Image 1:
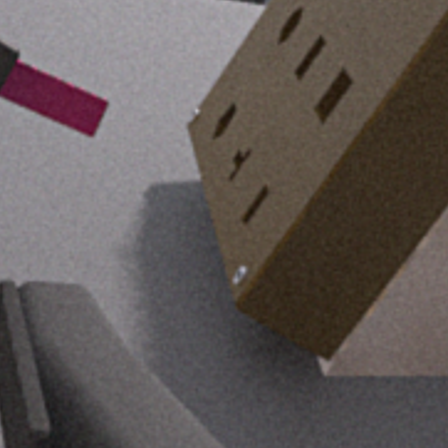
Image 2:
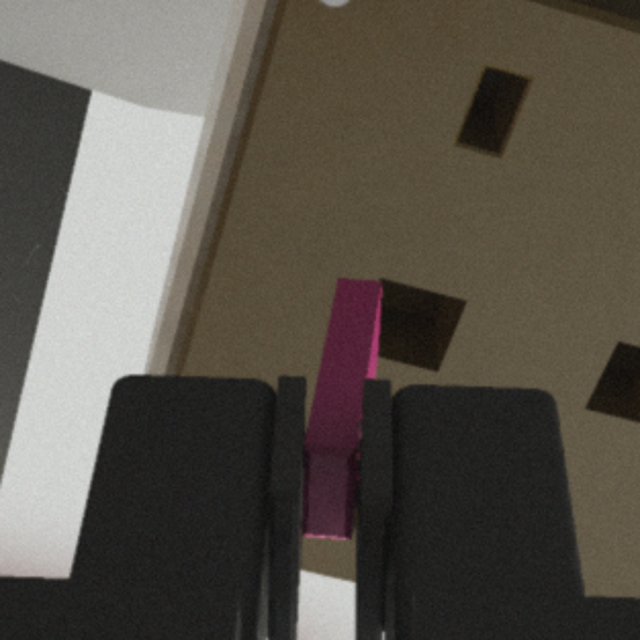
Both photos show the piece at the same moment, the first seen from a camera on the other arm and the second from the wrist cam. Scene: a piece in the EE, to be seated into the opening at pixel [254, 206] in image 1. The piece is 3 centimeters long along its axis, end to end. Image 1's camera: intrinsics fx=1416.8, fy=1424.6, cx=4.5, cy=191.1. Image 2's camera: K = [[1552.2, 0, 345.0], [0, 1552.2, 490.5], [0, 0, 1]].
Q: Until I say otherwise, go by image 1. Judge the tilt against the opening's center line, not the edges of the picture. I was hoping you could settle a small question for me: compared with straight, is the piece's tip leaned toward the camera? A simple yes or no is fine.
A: No
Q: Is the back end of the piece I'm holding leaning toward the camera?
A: Yes.
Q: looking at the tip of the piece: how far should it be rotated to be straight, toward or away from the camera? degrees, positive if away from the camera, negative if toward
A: -4°
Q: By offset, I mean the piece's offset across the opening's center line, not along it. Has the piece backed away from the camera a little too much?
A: No
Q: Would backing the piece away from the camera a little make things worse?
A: No
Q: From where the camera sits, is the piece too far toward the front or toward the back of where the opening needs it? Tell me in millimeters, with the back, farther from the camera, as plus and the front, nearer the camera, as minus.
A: -15.4 mm
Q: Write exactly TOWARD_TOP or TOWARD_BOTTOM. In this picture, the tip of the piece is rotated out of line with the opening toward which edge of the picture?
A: TOWARD_TOP
